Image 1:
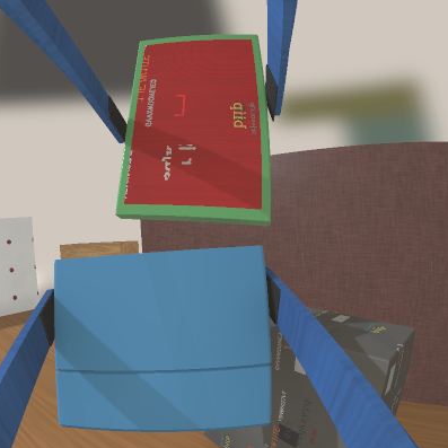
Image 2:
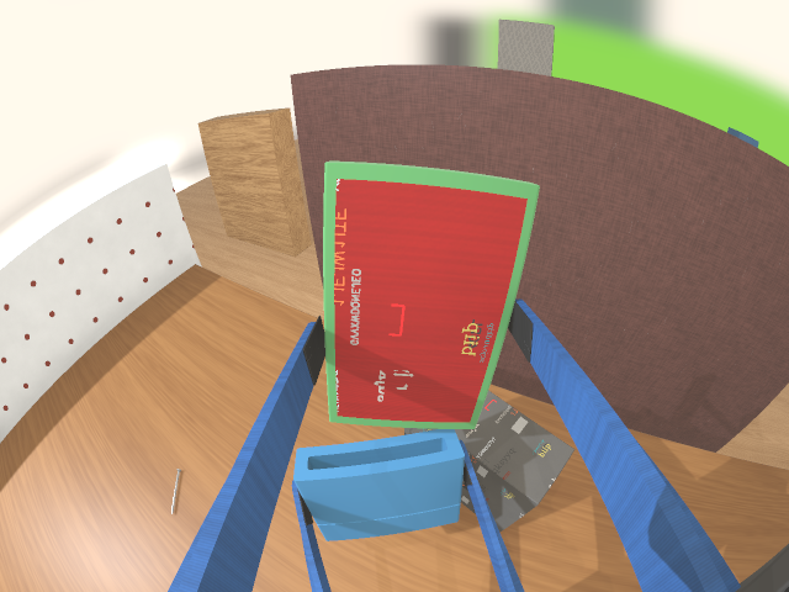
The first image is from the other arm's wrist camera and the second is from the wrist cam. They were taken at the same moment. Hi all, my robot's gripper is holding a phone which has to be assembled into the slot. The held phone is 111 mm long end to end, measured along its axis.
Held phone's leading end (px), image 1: (191, 219)
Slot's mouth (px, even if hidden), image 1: (157, 258)
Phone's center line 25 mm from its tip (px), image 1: (194, 167)
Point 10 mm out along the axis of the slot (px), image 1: (156, 235)
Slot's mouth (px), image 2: (376, 455)
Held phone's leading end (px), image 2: (403, 421)
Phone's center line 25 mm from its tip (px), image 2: (409, 382)
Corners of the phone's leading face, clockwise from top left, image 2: (331, 409), (472, 417), (475, 429), (328, 422)
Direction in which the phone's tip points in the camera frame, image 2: [-0.08, 0.89, 0.45]
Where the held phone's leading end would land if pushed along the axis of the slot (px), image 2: (405, 445)
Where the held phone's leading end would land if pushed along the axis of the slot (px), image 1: (194, 258)
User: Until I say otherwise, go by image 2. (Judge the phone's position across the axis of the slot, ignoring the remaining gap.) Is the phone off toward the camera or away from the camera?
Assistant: away from the camera
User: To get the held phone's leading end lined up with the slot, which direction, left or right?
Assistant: Left
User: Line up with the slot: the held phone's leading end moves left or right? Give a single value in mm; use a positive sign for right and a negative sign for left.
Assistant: -15.1
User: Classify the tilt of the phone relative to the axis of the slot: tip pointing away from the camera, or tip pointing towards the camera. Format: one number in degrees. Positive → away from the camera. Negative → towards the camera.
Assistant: 6
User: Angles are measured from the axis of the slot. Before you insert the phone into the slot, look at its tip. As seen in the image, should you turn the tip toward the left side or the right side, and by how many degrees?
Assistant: The right side, 9 degrees
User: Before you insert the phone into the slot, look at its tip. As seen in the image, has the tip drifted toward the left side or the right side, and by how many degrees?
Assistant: The left side, 9 degrees
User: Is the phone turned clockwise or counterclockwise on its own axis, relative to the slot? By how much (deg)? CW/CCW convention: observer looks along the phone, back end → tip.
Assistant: 8 deg clockwise
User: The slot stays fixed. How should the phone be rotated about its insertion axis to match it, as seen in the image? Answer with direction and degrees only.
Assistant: counterclockwise 8 degrees
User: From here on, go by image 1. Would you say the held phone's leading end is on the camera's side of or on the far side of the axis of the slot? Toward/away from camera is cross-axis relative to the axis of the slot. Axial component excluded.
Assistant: Far side
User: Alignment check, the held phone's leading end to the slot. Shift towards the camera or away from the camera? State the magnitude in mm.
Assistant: 3.4 mm towards
